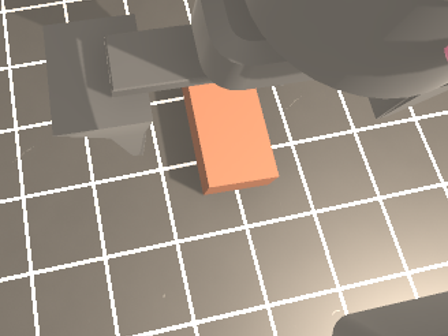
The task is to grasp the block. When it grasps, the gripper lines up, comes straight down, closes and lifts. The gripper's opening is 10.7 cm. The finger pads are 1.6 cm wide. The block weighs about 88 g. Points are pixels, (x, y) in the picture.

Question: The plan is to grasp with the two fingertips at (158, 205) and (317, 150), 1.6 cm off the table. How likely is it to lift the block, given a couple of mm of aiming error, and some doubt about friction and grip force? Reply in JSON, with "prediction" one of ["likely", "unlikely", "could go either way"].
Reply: {"prediction": "likely"}
